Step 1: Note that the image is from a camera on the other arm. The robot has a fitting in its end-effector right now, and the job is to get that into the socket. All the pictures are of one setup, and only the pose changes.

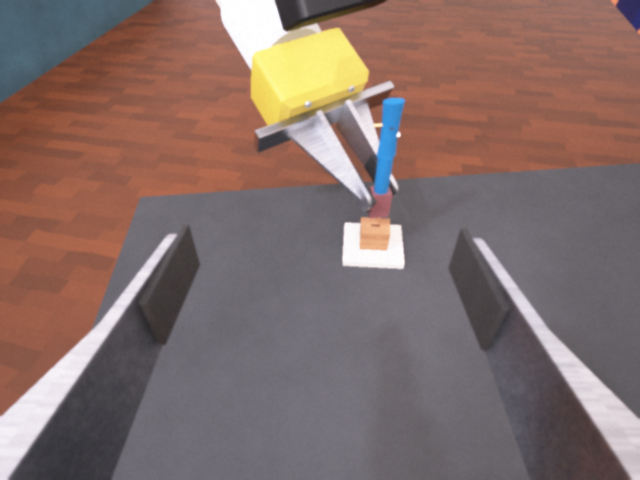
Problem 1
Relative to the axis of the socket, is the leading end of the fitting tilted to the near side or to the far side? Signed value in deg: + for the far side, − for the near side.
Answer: 0
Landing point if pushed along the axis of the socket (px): (375, 225)

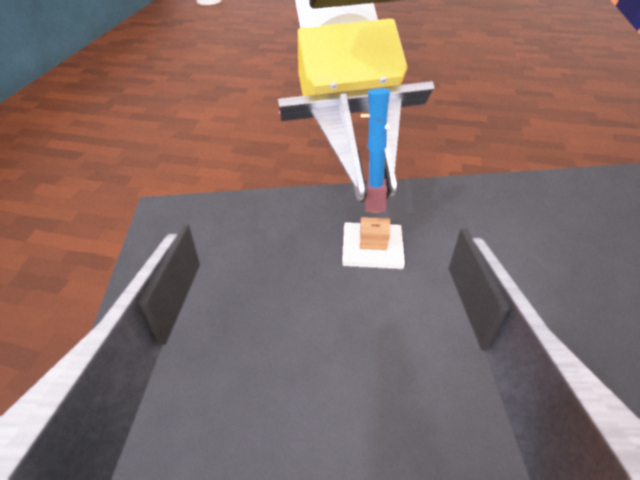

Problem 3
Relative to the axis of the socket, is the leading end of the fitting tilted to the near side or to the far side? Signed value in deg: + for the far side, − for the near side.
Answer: -1

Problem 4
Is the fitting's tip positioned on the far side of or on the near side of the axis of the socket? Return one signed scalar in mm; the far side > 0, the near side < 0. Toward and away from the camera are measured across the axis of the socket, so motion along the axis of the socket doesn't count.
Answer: 1.9
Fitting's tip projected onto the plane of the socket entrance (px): (373, 222)

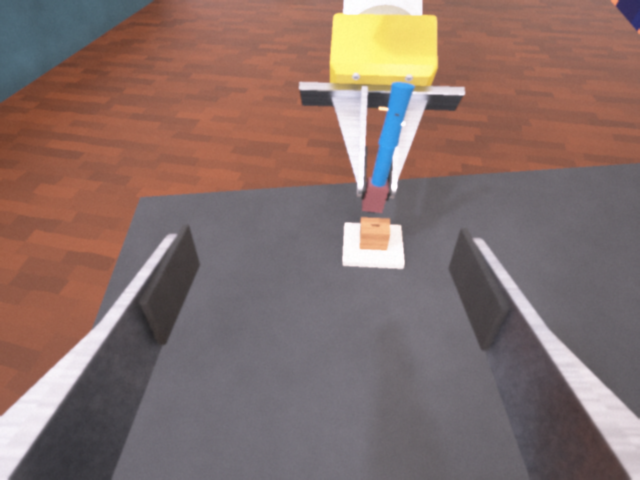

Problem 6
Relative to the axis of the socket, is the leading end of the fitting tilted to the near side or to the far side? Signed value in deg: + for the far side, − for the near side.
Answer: -3

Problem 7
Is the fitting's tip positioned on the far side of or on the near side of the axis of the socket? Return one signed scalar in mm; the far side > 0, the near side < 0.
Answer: -4.3
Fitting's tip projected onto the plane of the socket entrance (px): (368, 228)

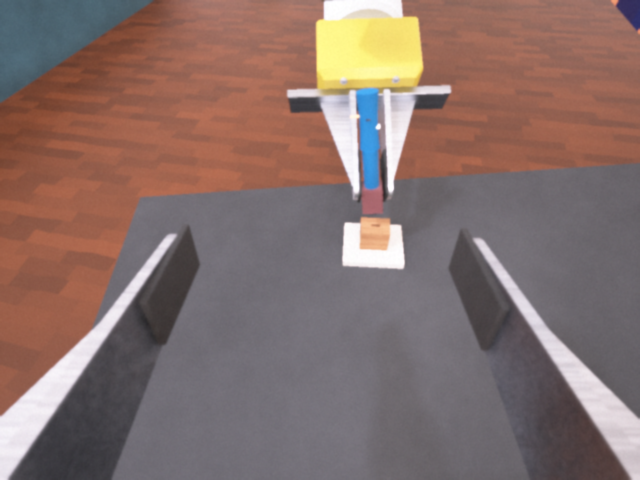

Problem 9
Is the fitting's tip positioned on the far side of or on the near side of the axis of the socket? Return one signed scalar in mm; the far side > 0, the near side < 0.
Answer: -3.4
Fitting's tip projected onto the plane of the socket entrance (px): (371, 228)

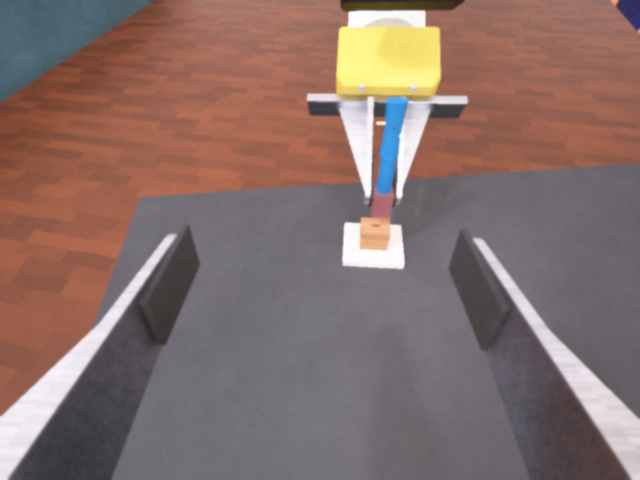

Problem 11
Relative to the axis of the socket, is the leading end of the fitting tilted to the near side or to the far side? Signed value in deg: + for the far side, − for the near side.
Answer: -1
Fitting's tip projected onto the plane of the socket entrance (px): (378, 225)

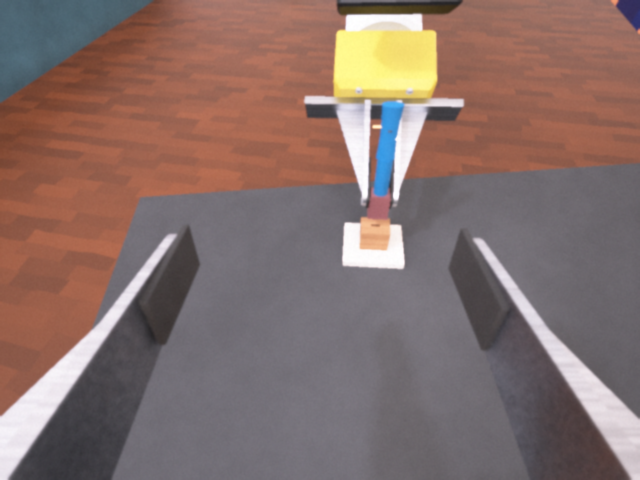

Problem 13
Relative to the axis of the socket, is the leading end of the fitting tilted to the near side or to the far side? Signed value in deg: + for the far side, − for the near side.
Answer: 0

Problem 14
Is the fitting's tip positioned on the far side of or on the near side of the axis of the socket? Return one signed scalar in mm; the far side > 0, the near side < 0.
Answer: 0.0
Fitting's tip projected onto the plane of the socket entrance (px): (375, 225)

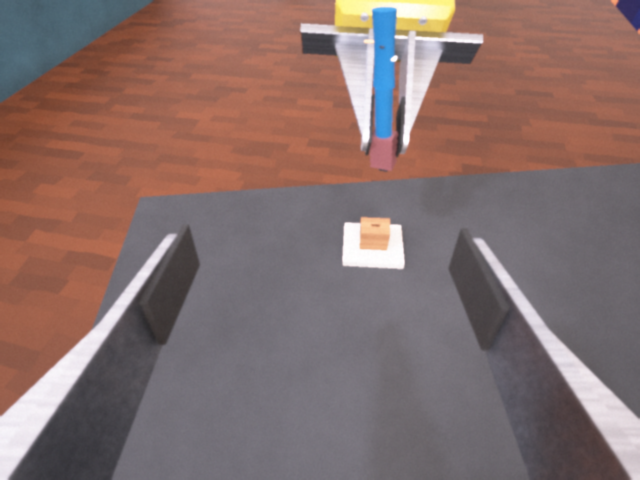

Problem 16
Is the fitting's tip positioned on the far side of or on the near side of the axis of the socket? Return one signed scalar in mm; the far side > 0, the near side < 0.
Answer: 1.3
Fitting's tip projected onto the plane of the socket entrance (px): (375, 223)

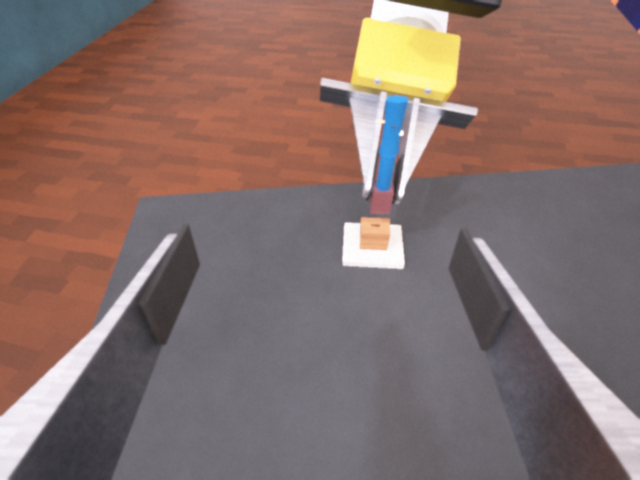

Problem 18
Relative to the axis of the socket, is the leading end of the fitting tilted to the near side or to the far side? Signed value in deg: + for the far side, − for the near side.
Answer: 3

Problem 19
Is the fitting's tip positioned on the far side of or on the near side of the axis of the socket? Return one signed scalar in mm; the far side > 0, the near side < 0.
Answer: 1.9
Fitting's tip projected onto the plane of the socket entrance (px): (377, 223)
